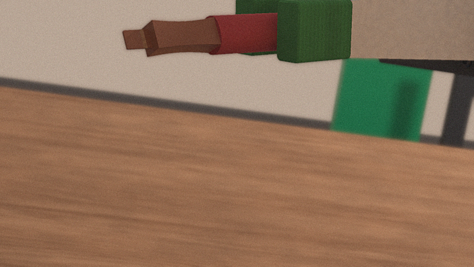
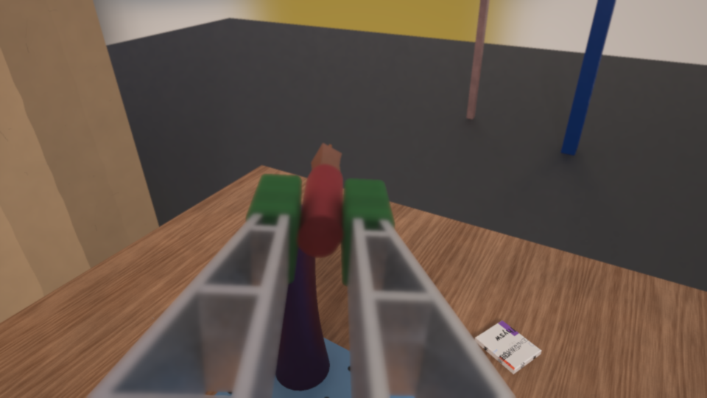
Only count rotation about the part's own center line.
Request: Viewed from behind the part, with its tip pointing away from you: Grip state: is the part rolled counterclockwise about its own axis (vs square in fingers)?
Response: no
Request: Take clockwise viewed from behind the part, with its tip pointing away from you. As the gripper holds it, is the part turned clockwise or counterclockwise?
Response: clockwise
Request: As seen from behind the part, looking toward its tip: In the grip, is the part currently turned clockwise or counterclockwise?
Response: clockwise
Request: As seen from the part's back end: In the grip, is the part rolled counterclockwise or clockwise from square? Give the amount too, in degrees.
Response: clockwise, 27°
